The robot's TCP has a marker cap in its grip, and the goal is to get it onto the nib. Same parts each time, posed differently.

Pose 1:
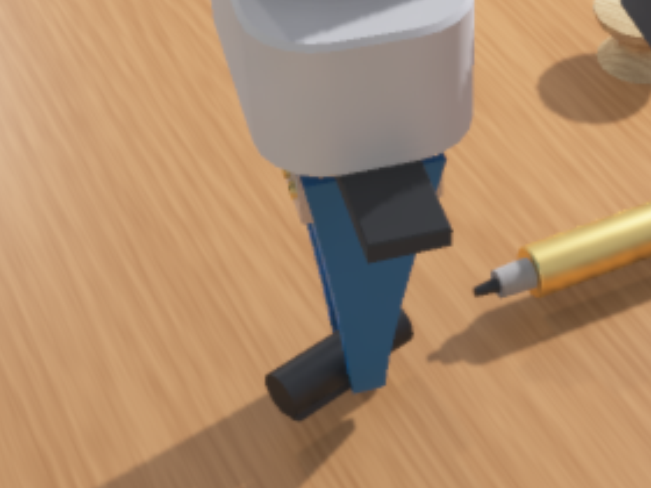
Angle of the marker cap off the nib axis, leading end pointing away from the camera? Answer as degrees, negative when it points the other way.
10

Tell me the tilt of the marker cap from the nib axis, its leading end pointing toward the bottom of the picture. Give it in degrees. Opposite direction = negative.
-12

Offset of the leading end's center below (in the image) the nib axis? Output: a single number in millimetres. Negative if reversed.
0.1

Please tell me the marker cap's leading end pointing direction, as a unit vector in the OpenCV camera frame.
[0.72, -0.46, 0.52]

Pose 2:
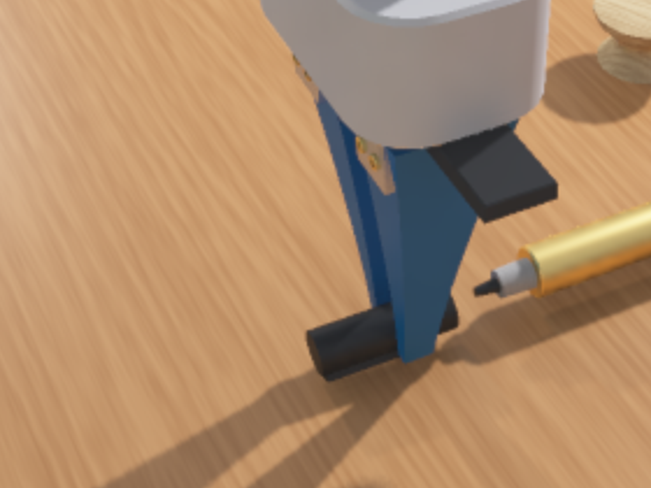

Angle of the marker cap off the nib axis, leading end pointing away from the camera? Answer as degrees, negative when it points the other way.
-3

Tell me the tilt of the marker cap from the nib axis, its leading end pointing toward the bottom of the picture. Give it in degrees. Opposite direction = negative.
0

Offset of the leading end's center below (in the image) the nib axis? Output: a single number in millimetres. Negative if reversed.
1.4

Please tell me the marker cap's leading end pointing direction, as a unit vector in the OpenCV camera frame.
[0.90, -0.30, 0.32]

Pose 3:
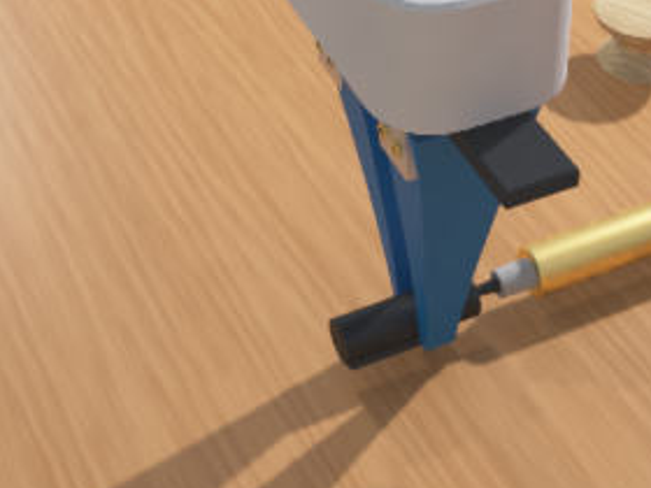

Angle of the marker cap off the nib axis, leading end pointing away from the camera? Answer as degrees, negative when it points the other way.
0

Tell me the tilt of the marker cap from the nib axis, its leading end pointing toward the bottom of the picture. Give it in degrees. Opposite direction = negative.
0

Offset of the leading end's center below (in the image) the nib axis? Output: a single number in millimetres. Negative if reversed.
-0.1

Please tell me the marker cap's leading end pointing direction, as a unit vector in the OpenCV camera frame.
[0.88, -0.31, 0.36]

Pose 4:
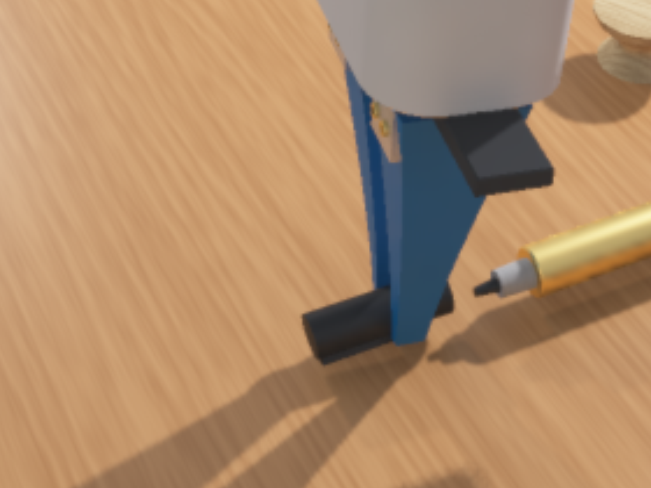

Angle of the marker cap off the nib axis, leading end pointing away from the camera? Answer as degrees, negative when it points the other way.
-4

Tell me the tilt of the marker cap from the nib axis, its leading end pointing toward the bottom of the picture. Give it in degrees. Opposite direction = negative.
1

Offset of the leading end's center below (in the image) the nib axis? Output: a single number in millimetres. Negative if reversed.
-3.8

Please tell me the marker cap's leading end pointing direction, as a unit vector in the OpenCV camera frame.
[0.90, -0.30, 0.30]

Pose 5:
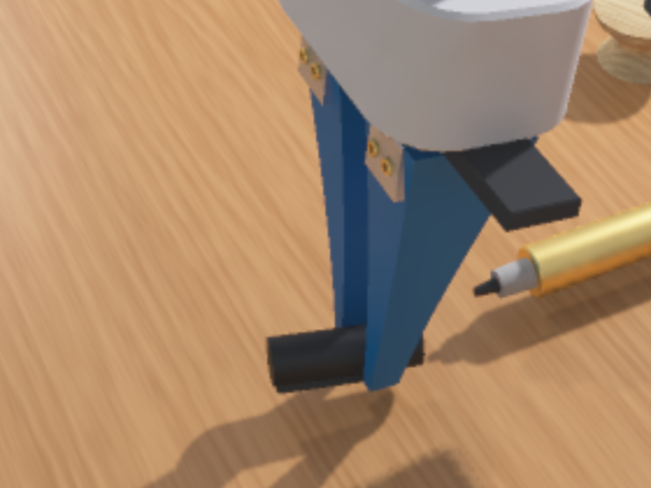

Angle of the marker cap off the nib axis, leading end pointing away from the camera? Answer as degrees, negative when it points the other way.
-5

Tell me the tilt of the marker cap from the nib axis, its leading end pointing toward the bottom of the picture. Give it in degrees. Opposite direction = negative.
12

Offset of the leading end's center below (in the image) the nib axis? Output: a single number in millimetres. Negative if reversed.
8.6

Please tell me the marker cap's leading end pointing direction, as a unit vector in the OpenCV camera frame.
[0.96, -0.11, 0.27]

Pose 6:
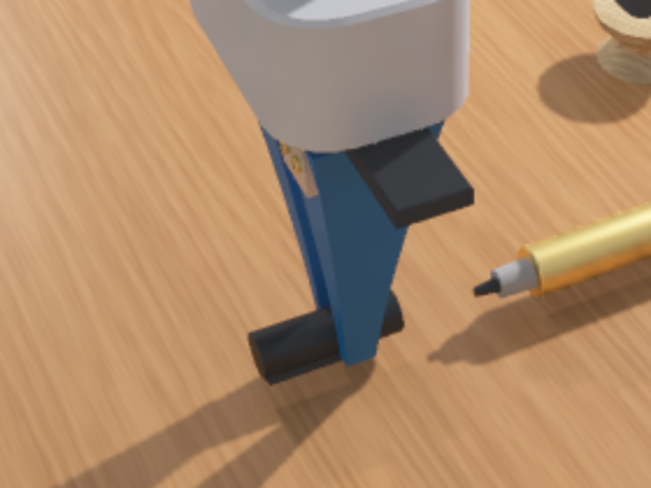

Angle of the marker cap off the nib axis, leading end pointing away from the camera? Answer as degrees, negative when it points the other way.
0

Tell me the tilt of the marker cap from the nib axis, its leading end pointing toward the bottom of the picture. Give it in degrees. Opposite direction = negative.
1

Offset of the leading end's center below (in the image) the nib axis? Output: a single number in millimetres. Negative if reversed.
-3.7

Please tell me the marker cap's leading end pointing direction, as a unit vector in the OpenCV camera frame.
[0.89, -0.30, 0.35]

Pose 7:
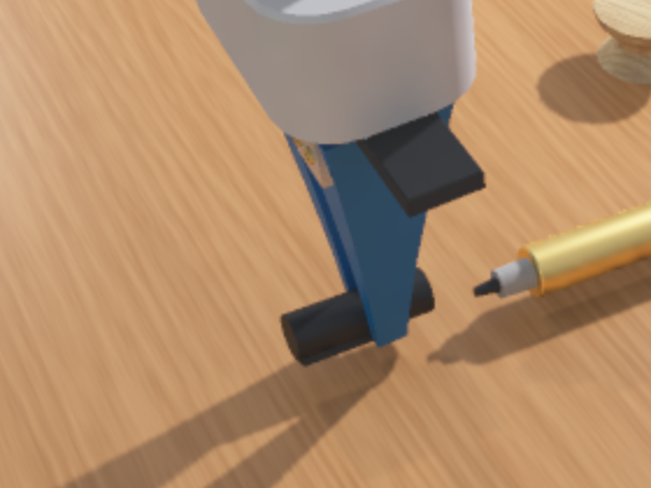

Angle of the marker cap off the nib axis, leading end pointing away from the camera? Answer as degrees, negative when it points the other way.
0

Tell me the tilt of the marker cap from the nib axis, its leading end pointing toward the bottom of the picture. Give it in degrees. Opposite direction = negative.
0

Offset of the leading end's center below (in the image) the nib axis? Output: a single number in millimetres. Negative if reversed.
-6.4

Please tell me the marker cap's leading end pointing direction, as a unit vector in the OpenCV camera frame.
[0.88, -0.31, 0.36]
